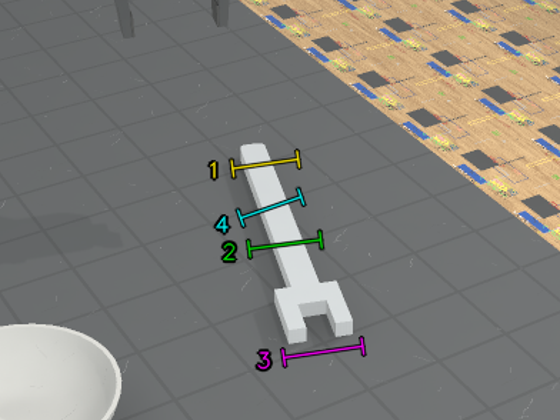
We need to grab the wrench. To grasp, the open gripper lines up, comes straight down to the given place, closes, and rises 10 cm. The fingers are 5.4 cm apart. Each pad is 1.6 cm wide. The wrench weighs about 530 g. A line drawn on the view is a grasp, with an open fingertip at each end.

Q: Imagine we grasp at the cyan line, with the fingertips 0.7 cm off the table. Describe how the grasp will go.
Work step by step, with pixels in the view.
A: Open fingertips: [240, 218] and [301, 196]
Way in: clear.
The fingers overlap it by 0.5 cm from their tips.
Width at the pads: 2.6 cm
Once gripped, the pads press on it about 20° from head-on.
Weight: about 530 g
Center of mass: [286, 241], 4.7 cm horizontally from the middle of where it's gripped
That's more twist than the pads can resist.
Answer: It swings in the fingers, since they grip too far from its center of mass.
